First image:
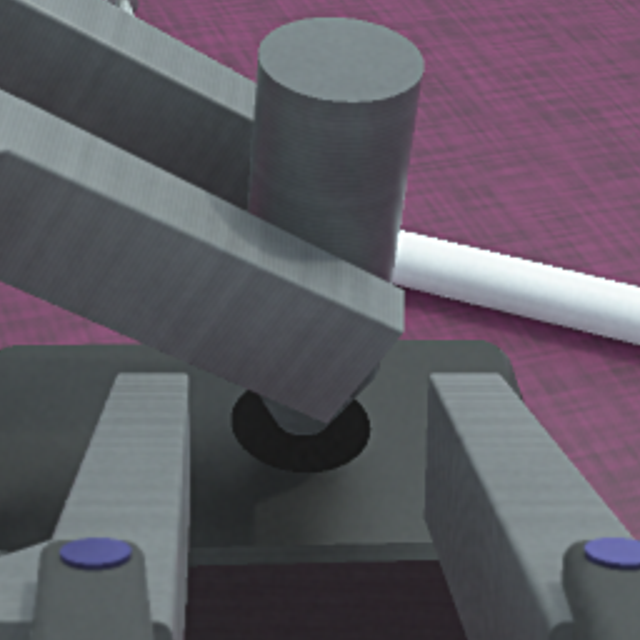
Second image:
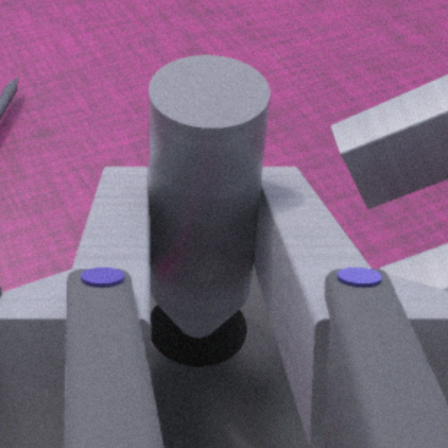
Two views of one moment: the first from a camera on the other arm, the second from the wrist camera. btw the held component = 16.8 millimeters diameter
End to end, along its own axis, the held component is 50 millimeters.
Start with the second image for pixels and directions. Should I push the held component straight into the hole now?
Yes. It's lined up and straight, so slide it straight in.
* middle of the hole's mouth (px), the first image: (300, 423)
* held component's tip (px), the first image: (301, 416)
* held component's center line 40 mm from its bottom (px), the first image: (332, 137)
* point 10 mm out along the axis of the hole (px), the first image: (308, 360)
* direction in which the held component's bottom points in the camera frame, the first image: [-0.05, 0.77, 0.63]
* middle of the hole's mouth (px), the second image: (197, 326)
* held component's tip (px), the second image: (197, 322)
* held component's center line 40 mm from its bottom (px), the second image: (206, 142)
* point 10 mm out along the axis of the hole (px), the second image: (199, 286)
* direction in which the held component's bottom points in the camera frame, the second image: [0.00, 0.78, 0.63]
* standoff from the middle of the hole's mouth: 1.0 mm
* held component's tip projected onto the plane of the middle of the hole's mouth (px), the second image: (197, 326)
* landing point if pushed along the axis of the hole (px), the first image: (301, 423)
